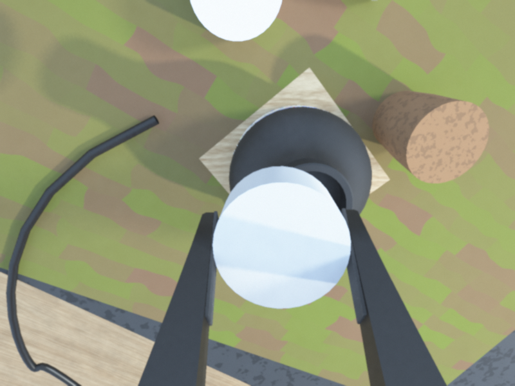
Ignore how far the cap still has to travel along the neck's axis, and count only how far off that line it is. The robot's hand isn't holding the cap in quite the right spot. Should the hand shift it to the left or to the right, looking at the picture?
It should shift it to the right.
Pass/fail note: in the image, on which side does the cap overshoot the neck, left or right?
Left
